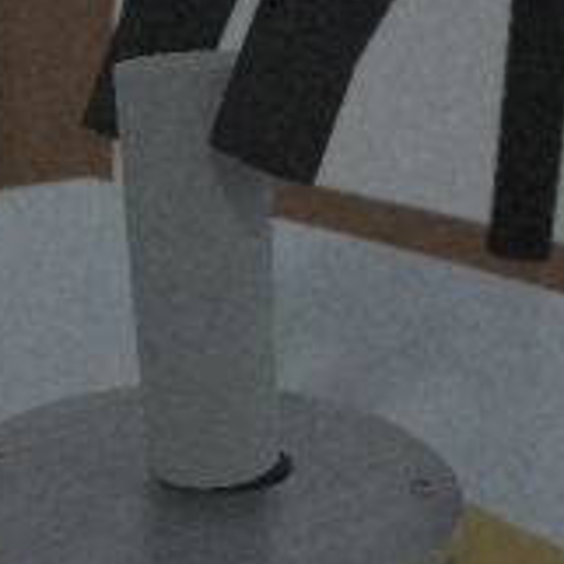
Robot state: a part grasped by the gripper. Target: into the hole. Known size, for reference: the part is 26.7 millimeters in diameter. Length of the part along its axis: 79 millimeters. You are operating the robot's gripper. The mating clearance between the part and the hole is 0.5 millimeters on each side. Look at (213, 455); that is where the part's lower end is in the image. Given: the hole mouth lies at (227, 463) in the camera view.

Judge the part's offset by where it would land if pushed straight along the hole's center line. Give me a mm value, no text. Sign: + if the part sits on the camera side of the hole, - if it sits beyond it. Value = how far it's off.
5

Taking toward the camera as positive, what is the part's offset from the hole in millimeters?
5 mm

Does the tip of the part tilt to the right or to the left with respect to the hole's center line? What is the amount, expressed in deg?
right, 4°

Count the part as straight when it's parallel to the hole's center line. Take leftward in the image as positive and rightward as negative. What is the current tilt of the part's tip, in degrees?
-4°

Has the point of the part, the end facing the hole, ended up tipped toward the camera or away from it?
Away from it

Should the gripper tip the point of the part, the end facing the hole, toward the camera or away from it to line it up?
Toward the camera
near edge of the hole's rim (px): (226, 492)
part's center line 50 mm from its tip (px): (198, 215)
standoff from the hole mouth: 4 mm
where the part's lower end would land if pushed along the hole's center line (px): (212, 473)
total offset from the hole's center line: 6 mm
